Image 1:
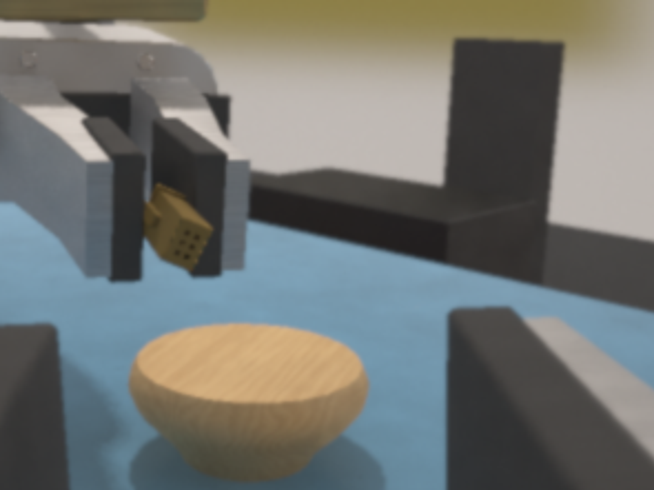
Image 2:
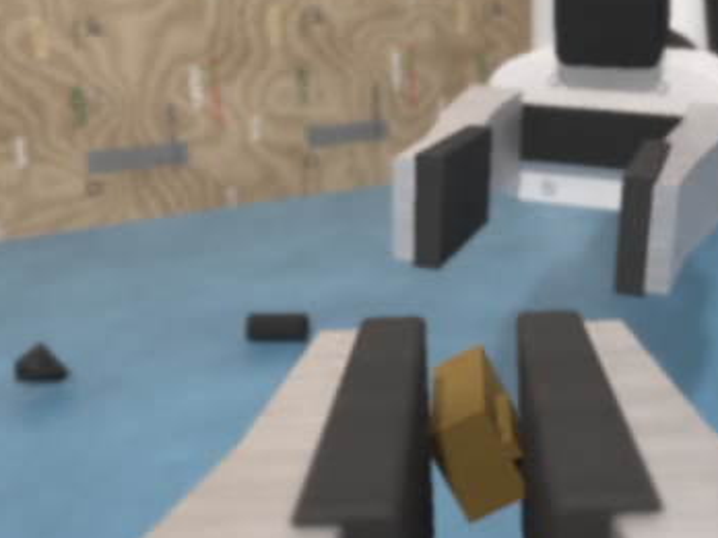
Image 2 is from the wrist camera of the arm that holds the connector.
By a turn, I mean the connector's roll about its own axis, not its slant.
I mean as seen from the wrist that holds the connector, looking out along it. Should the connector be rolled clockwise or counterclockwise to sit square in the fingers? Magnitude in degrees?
25° clockwise
